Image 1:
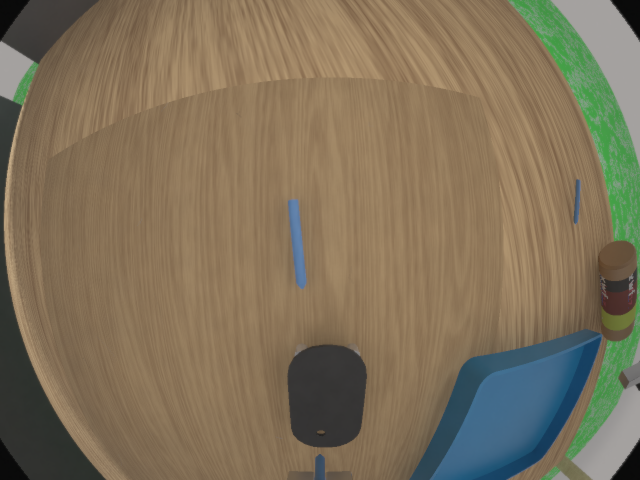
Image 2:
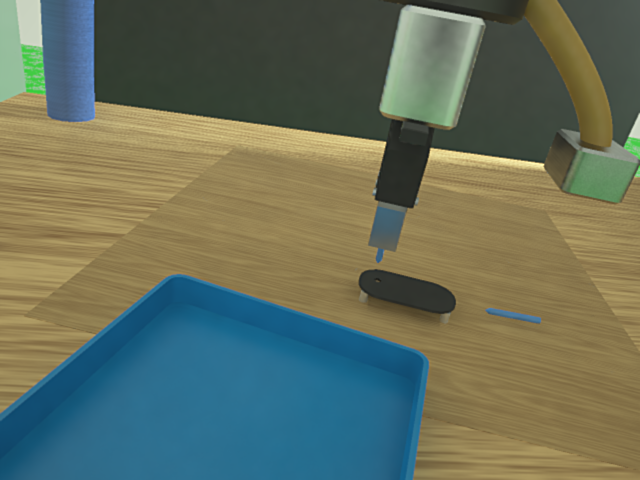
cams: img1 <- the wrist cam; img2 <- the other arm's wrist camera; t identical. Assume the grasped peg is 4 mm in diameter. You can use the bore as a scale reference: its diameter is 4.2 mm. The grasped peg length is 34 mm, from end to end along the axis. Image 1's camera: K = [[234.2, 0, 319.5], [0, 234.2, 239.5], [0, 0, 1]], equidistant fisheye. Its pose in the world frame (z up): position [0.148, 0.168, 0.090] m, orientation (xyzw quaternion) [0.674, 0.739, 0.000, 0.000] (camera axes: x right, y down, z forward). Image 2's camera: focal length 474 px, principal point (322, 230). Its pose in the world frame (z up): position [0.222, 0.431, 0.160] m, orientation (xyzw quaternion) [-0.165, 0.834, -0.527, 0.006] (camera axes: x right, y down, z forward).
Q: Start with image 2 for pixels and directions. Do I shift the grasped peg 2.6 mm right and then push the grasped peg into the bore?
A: Yes. It's already straight, so go ahead.
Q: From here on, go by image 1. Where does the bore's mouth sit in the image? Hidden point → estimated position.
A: (321, 433)
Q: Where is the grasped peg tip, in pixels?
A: (319, 454)
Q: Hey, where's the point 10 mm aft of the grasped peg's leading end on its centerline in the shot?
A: (319, 471)
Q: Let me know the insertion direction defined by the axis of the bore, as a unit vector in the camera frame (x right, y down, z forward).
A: [0.00, 0.00, 1.00]
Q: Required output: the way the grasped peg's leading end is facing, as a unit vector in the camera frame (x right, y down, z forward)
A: [0.00, 0.00, 1.00]
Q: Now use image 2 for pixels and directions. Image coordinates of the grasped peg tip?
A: (377, 262)
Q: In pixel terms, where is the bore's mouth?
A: (377, 279)
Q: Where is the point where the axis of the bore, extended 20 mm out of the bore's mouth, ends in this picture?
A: (385, 251)
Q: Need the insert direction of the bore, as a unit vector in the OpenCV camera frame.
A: [-0.16, 0.88, 0.44]
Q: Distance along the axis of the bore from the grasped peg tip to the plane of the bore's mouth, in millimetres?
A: 11.5 mm
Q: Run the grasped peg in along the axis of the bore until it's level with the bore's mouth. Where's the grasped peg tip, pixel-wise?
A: (373, 278)
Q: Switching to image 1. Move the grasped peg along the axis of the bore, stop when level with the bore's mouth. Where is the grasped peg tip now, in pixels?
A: (319, 436)
